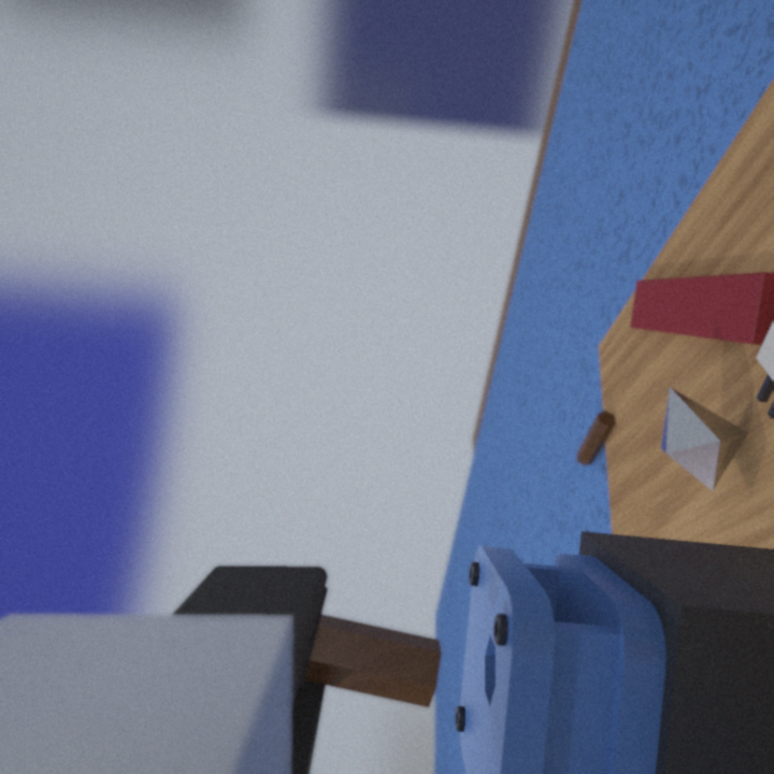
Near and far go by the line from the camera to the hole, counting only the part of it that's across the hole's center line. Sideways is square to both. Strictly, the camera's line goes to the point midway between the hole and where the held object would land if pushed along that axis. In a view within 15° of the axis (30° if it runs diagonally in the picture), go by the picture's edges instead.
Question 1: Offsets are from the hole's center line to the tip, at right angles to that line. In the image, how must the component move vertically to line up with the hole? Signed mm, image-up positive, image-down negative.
+1.2 mm
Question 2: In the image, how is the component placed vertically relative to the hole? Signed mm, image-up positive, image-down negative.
-1.2 mm
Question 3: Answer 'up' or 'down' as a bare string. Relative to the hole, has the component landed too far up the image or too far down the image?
down
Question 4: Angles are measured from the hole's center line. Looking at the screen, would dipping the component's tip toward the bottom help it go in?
No
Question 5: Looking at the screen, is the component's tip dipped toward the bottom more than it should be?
Yes
